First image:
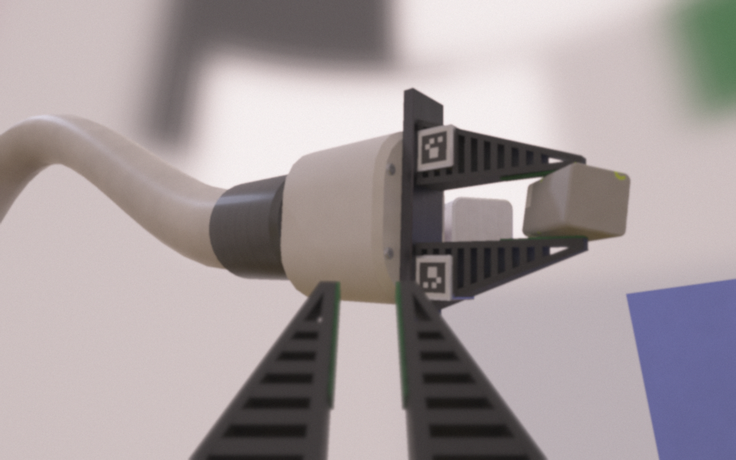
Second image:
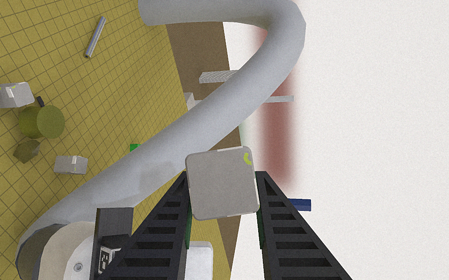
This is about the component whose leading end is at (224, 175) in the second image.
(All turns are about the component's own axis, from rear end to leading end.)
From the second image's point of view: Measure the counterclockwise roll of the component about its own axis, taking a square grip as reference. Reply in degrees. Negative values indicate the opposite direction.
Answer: 9
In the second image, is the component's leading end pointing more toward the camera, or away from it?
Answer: Away
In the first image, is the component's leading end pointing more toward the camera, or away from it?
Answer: Toward
